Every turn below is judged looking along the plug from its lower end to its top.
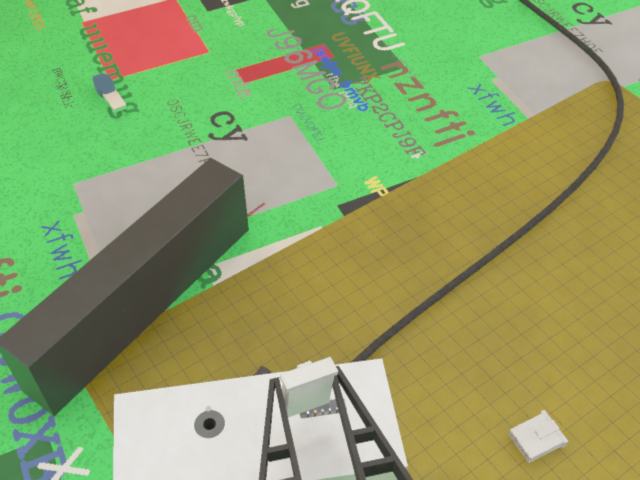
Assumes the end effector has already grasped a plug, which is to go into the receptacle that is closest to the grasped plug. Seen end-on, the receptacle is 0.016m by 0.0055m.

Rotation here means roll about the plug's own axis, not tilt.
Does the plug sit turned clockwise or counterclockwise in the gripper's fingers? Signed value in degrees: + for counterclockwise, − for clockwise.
-12
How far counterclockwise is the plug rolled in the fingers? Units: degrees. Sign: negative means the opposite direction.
-12
